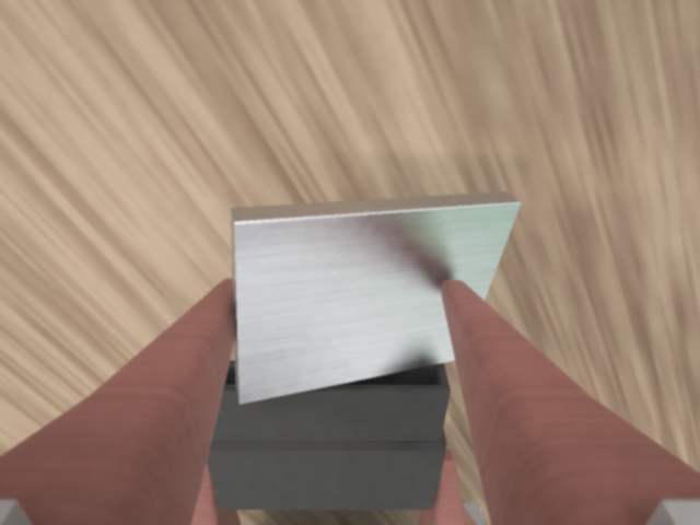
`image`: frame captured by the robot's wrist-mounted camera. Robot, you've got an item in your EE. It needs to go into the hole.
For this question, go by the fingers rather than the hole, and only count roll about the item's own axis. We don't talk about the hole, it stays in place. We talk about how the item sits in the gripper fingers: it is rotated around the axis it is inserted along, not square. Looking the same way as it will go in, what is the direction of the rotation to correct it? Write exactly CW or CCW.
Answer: CW

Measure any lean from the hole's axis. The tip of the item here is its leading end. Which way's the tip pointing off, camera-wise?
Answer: Away from the camera.

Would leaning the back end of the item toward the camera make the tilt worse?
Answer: Yes

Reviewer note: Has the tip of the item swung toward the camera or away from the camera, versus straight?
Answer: The tip has swung 3° away from the camera.

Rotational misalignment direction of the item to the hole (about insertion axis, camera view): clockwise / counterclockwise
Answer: counterclockwise

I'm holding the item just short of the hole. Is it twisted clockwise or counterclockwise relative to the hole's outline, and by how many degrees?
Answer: Counterclockwise, 19 degrees.

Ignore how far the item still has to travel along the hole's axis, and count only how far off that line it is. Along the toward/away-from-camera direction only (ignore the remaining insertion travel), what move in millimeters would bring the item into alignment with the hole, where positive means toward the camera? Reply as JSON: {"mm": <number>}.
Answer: {"mm": -2}

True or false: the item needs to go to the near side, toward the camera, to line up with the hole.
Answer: False

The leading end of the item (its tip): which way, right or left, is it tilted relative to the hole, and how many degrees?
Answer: Left, 6°

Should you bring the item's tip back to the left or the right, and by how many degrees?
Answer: The right, 6°

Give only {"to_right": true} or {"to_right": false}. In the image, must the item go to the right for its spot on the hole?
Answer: {"to_right": false}

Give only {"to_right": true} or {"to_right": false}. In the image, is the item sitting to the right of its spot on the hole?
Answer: {"to_right": true}
